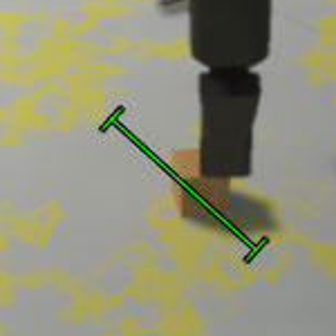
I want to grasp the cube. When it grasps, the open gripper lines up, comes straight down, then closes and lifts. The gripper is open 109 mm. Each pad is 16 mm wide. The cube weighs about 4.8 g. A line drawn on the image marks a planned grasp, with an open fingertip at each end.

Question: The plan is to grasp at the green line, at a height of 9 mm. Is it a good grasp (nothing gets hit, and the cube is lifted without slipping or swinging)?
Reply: Yes
